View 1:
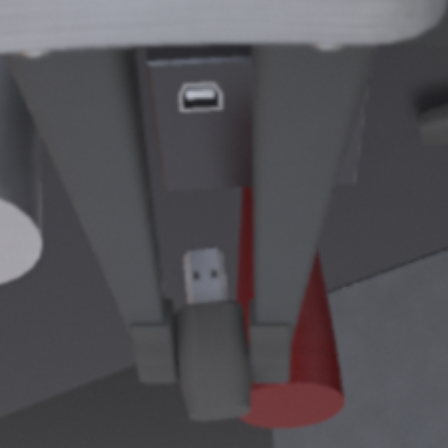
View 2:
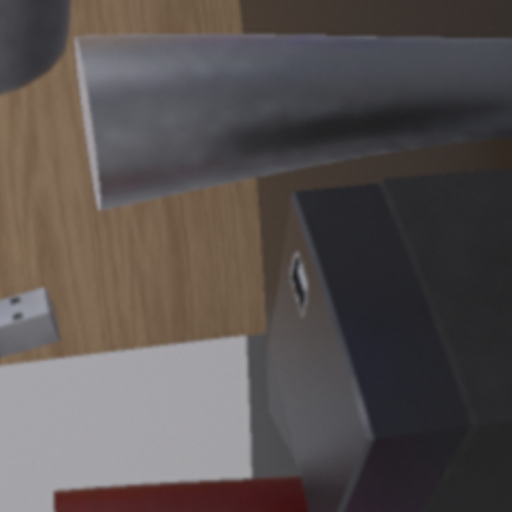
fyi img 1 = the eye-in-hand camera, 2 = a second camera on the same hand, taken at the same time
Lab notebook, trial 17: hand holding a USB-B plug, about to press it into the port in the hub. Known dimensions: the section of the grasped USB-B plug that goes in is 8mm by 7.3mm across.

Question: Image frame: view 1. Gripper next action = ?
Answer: Tilt the USB-B plug's rear end 4 degrees left and 9 degrees to the near side, pivoting on its tip. Then push it straight in.
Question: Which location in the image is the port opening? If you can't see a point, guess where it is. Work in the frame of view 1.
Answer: (200, 96)
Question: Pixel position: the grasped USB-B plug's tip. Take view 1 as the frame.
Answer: (203, 256)
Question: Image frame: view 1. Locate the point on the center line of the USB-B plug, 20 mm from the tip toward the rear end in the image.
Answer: (213, 349)
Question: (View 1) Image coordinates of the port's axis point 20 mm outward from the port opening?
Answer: (201, 162)
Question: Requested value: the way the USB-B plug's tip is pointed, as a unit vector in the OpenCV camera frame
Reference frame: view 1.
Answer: [-0.11, -0.96, 0.27]
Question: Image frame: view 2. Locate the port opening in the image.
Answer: (299, 282)
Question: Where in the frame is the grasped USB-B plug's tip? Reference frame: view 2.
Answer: (53, 311)
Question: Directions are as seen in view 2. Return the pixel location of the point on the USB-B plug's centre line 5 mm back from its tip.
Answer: (26, 319)
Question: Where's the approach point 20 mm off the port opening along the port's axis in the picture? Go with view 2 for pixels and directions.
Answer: (190, 294)
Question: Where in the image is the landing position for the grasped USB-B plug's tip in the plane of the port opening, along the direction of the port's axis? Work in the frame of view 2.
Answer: (299, 281)
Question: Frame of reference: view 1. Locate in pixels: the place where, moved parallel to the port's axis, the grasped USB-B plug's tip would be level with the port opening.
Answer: (199, 97)
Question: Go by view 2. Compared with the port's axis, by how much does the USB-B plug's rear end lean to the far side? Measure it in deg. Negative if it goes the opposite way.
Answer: 5
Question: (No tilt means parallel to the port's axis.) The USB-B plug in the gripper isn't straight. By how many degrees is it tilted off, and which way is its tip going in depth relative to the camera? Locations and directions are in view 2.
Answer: 5°, tip toward the camera
